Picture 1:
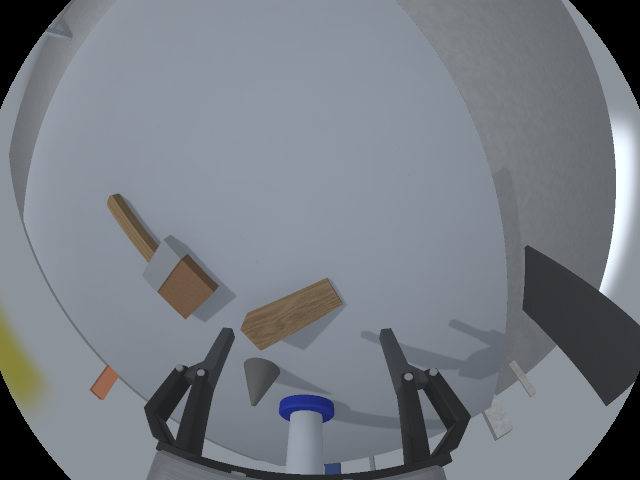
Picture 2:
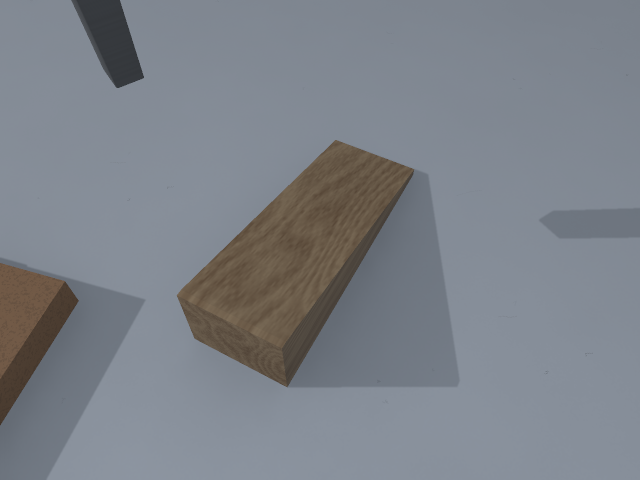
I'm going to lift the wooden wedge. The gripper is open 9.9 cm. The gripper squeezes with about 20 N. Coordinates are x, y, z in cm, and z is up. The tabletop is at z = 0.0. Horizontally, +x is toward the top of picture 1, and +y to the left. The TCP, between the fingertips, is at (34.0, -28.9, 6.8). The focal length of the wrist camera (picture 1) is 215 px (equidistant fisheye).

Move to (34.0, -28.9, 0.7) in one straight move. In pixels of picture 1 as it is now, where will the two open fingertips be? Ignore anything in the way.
(254, 286) and (363, 285)

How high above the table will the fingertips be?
0.7 cm

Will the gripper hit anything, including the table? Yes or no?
No

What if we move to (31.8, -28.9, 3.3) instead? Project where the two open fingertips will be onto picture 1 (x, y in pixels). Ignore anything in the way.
(251, 323) and (366, 323)

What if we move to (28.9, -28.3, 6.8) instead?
(241, 373) and (361, 376)

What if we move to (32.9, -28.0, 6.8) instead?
(226, 342) and (364, 345)
